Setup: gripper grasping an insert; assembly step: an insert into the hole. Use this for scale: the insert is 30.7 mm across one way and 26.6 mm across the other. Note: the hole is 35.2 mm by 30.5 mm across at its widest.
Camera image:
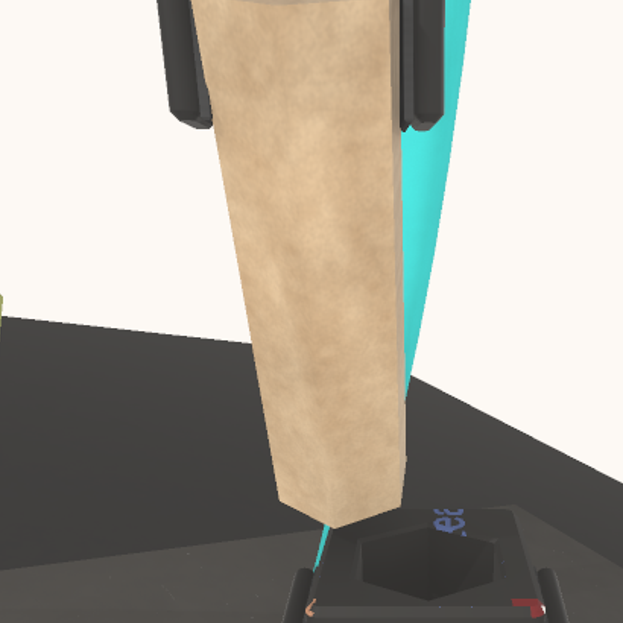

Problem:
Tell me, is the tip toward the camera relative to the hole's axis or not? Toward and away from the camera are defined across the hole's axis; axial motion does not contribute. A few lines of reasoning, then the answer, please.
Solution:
Tip at [344, 480], hole at [428, 557]
Gap along the axis ≈ 13.3 mm
Pushed straight in, it lands at [347, 534]
Its miss has a component of 25.2 px away from the camera
Scale that way ≈ 1.94 px/mm
Offset = 25.2 / 1.94 = 13.0 mm
Answer: no
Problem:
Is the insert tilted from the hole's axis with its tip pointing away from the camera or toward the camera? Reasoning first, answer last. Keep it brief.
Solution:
If it were straight, the insert would be seen about 69° from end-on
It's seen about 49° from end-on
Its back end leans 69 - 49 = 20° toward the camera, so its tip points away from the camera
Answer: away
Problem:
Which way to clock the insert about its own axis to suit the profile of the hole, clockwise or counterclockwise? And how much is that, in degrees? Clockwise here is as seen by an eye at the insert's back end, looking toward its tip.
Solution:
3° counterclockwise
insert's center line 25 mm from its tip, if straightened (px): [340, 371]
